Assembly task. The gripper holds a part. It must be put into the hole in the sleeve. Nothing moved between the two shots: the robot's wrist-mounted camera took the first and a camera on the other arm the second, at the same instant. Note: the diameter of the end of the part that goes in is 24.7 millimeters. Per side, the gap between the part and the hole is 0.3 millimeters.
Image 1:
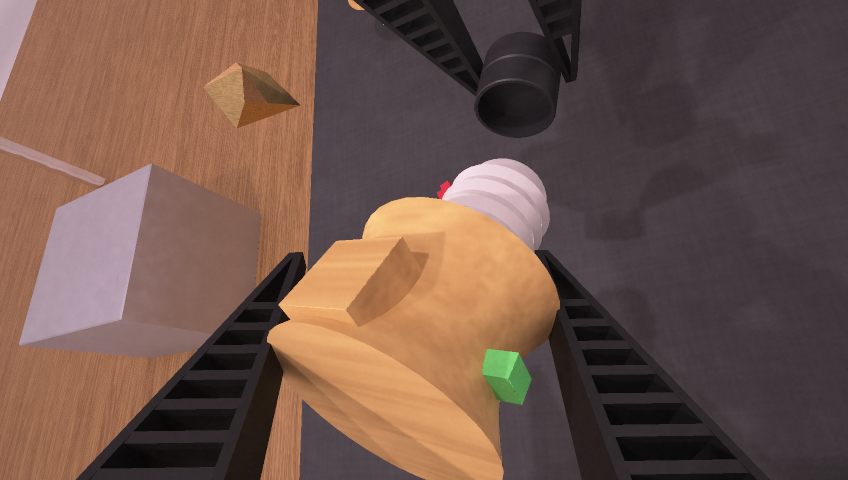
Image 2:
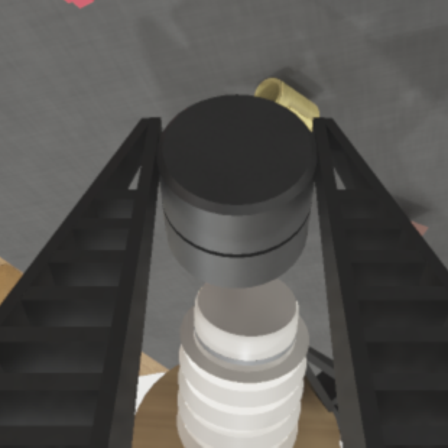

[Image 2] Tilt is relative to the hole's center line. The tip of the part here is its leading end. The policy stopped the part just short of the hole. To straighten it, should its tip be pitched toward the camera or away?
Its tip should be pitched toward the camera.
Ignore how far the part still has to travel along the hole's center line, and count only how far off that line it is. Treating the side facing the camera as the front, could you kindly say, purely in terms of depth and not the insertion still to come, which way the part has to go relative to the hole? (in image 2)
Toward the front
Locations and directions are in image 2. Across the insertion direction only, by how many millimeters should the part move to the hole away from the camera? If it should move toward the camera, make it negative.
-1.7 mm
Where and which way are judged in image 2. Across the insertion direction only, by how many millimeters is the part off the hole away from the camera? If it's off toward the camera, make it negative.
+1.7 mm
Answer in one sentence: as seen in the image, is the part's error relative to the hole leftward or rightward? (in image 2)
Its error is rightward.
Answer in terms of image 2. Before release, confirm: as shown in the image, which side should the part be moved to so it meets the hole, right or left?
Left
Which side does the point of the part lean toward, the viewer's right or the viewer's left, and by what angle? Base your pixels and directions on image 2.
The viewer's right, 3.1°
